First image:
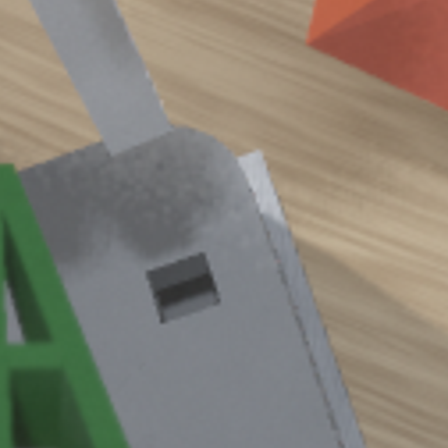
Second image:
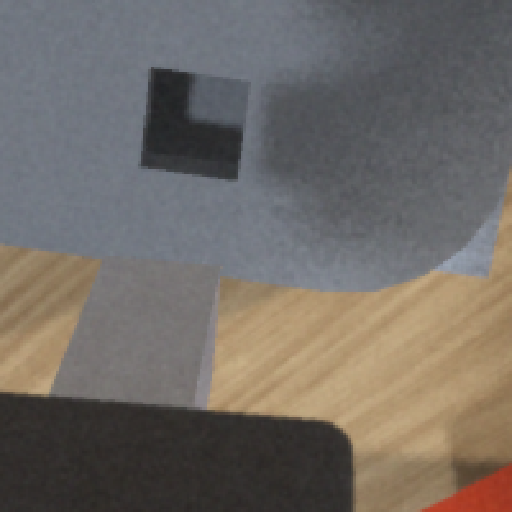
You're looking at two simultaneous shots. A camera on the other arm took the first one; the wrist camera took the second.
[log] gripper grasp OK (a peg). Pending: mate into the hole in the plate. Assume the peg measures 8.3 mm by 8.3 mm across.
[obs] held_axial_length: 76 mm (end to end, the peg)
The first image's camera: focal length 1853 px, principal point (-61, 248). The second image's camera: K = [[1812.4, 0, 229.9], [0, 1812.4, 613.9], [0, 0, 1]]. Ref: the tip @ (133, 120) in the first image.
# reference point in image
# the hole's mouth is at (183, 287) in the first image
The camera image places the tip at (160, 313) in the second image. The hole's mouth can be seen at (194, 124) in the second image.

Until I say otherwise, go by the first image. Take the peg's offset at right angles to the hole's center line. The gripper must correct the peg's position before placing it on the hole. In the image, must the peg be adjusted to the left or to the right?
To the left

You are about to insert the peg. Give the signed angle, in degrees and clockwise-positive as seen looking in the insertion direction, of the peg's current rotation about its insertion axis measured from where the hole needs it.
-3°

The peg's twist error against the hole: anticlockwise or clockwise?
The twist error is anticlockwise.

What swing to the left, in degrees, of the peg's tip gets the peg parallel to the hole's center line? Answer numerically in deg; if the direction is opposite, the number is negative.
0
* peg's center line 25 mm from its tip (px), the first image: (78, 10)
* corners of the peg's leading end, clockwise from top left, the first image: (99, 110), (150, 88), (168, 131), (115, 153)
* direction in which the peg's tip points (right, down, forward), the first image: [0.34, 0.46, 0.82]
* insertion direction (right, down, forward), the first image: [0.34, 0.46, 0.82]
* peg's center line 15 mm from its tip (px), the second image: (140, 385)
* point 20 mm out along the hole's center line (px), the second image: (177, 177)
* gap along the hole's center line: 43 mm
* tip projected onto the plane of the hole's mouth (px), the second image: (200, 171)
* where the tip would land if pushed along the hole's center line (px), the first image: (208, 272)
